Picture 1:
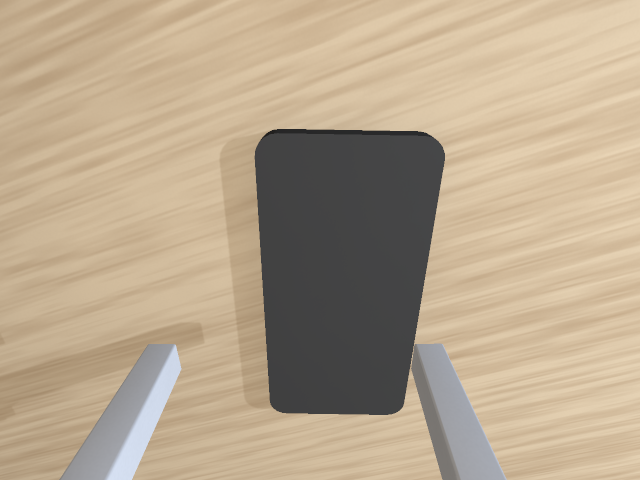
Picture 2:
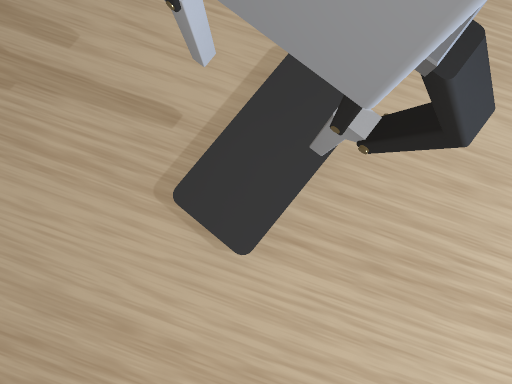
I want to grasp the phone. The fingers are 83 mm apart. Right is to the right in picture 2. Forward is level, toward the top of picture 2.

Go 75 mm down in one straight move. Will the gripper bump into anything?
Yes
